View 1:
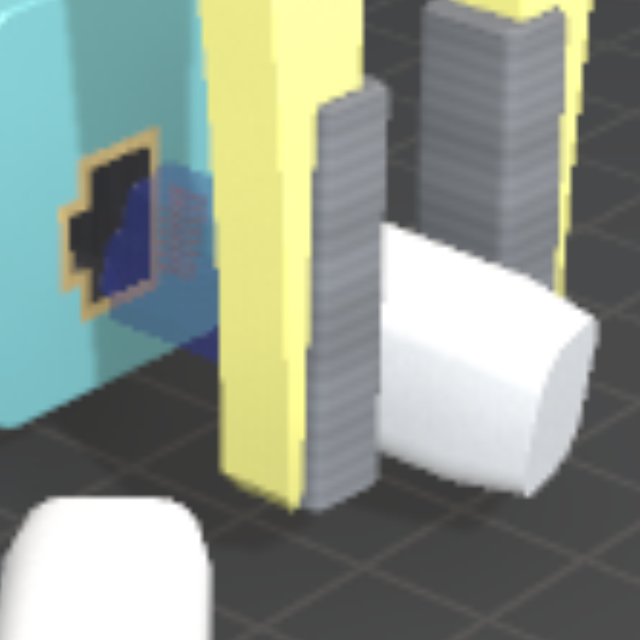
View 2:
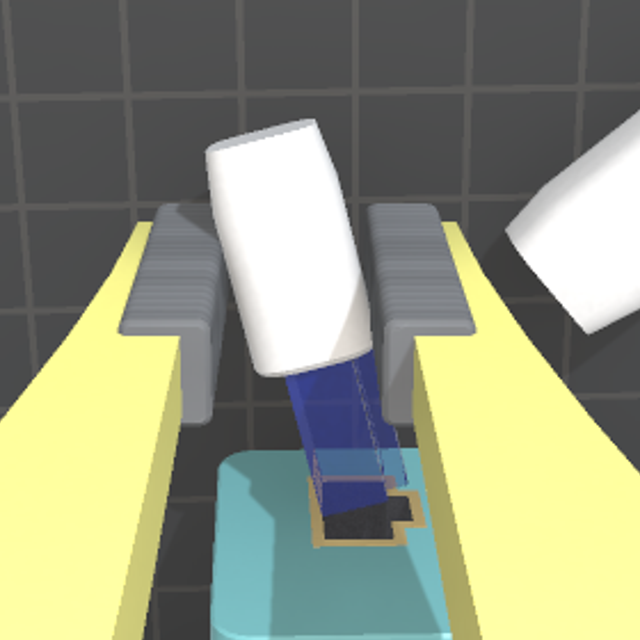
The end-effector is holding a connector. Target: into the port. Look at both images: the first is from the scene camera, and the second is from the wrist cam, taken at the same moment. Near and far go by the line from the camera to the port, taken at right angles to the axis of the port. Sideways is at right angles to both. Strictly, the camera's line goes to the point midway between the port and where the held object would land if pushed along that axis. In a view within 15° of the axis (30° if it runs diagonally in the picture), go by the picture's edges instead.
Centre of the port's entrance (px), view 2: [355, 509]
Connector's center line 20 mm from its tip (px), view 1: [360, 327]
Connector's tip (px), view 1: [136, 238]
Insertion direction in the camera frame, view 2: [0.00, 0.95, 0.32]
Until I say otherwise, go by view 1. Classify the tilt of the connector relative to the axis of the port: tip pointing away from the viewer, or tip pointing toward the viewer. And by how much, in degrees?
17° toward
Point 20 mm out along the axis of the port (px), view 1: [309, 298]
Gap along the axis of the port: 2 mm
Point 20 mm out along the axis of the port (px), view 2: [358, 325]
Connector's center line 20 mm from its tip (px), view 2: [305, 302]
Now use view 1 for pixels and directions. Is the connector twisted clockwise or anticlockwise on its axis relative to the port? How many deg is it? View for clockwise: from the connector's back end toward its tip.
2° clockwise
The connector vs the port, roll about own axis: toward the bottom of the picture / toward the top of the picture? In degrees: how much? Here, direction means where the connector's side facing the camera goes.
2° up
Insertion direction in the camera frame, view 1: [-0.75, -0.19, 0.63]
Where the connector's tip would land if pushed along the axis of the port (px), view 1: [120, 232]
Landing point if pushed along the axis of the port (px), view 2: [354, 505]
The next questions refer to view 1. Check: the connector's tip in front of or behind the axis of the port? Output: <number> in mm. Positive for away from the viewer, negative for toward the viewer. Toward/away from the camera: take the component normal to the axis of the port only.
0
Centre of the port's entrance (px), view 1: [119, 224]
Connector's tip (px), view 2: [354, 490]
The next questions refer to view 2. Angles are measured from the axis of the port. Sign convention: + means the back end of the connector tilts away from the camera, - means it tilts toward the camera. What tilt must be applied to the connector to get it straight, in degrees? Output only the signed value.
-9
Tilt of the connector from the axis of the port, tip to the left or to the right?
Right
